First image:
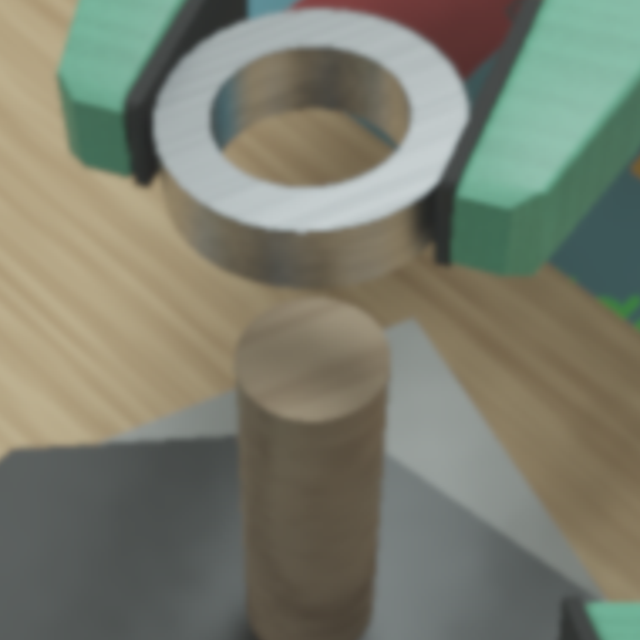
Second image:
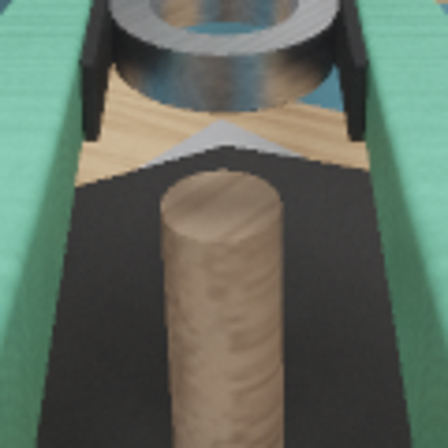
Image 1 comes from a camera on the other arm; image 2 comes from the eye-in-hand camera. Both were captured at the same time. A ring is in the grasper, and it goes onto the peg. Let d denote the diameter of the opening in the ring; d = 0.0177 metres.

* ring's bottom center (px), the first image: (311, 178)
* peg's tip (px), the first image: (312, 357)
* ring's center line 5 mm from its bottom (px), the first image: (310, 137)
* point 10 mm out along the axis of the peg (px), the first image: (313, 291)
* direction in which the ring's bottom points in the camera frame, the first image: [0.07, 0.53, 0.84]
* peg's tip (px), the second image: (220, 204)
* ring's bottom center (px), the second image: (224, 56)
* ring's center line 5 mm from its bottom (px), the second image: (224, 19)
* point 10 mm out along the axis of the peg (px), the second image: (218, 138)
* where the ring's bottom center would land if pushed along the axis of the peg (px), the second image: (228, 213)
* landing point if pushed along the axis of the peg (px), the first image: (310, 341)

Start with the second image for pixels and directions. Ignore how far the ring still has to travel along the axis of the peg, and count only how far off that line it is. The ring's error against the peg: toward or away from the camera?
Toward

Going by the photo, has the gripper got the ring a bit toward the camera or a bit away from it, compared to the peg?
A bit toward the camera, 1.9 mm.

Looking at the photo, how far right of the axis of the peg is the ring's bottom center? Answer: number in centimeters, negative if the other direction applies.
0.10

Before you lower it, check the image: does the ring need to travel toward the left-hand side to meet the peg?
Yes
